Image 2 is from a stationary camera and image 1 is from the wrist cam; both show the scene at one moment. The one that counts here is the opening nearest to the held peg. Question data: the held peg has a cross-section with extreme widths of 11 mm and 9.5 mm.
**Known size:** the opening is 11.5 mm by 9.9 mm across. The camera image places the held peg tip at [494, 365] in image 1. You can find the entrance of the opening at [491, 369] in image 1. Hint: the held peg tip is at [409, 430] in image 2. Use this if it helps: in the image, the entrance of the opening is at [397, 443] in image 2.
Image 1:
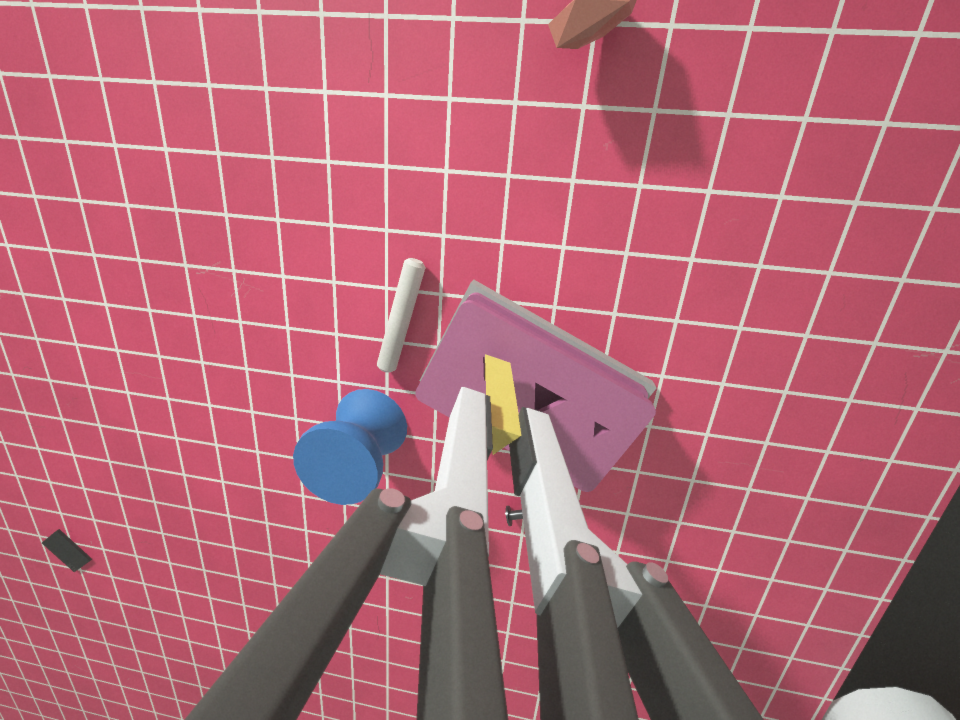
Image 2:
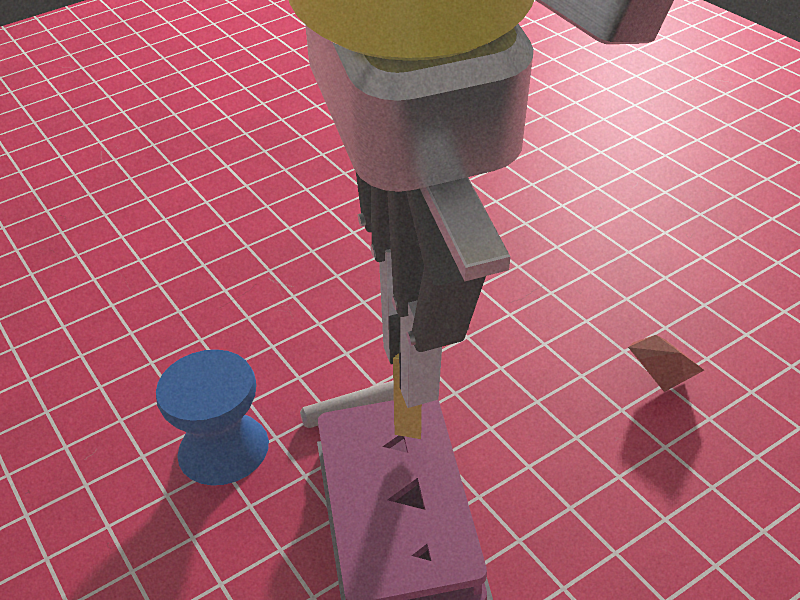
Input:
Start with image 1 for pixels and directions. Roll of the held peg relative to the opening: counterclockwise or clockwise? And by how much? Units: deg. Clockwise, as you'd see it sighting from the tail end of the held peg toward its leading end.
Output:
Counterclockwise, 7 degrees
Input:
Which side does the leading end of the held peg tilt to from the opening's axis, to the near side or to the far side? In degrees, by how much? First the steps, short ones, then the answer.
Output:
Leading end at [494, 365]
50 mm back along its center line: [500, 433]
If it were straight, that would be at [473, 424]
The difference has a component of 0.1 px to the near side
At about 2.89 px/mm, that's 0.1 / 2.89 = 0.0 mm
Its tail end leans asin(0.0 / 50) = 0° that way
Final answer: 0 degrees
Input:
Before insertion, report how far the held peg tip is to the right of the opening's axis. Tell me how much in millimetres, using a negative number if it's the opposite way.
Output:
0.9
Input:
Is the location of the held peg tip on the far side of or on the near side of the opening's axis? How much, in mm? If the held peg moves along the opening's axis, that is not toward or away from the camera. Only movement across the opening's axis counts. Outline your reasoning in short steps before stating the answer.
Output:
Image 1: leading end at [494, 365], opening at [491, 369]
Image 2: leading end at [409, 430], opening at [397, 443]
Let g be the gap along the axis, d the offset away from image 1's camera, and s the offset to the right in image 1
s ≈ 0.9 mm
In image 1 it looks -2.1 mm out along the axis: 0.39 g + 0.92 d - 0.01 s = -2.1
In image 2 it looks 4.7 mm out along the axis: 0.65 g - 0.21 d - 0.74 s = 4.7
Solving: g = 6.6 mm, d = -5.1 mm
Final answer: Near side, 5.1 mm
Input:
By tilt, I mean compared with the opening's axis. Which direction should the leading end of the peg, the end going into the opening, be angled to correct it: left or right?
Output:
right
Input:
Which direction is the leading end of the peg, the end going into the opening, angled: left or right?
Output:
left
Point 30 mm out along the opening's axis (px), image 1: [479, 399]
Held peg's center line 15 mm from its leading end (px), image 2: [409, 410]
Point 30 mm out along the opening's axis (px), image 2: [392, 393]
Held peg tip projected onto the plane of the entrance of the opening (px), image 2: [410, 441]
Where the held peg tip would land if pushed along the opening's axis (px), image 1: [496, 359]
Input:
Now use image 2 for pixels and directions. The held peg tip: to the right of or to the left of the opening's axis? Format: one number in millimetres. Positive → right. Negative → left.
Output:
5.2
